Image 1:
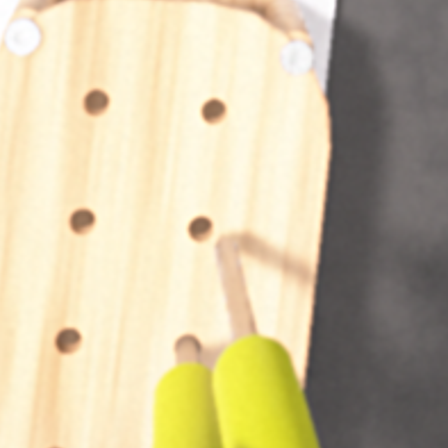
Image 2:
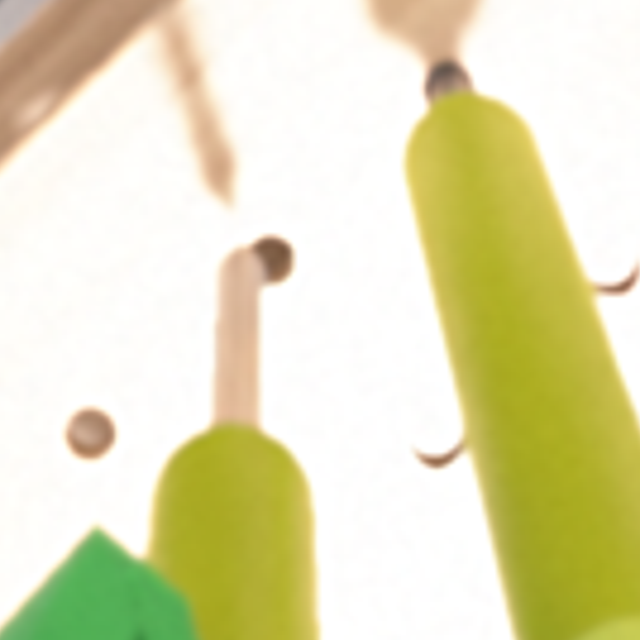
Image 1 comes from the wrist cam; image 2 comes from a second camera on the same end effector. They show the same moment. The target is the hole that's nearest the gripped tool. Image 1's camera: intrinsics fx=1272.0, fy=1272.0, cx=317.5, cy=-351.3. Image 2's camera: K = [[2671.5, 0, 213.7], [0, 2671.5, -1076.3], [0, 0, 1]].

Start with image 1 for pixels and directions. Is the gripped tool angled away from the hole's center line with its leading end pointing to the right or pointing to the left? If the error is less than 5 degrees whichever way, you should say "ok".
ok
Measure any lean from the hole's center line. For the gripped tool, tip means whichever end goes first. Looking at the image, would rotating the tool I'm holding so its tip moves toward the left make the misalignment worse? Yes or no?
Yes
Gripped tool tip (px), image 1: (221, 234)
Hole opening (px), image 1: (200, 229)
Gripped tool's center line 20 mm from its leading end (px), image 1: (240, 315)
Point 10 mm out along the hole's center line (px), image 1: (202, 266)
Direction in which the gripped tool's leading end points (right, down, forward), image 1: [-0.18, 0.02, 0.98]
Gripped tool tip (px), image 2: (239, 244)
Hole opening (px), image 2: (270, 260)
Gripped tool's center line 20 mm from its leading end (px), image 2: (235, 397)
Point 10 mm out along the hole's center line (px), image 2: (279, 340)
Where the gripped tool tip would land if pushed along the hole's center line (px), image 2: (238, 231)
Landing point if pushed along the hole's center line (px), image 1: (221, 228)
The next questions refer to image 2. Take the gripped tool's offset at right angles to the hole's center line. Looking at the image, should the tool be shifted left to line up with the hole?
No
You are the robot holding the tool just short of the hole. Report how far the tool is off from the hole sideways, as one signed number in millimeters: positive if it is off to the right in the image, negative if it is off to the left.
-2 mm
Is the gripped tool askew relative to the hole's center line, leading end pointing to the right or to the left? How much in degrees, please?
Right, 2 degrees
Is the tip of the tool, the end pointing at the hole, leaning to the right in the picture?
Yes
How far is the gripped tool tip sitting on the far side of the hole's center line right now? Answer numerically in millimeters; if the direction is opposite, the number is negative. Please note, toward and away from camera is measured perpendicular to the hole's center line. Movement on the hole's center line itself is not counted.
-2
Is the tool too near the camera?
Yes
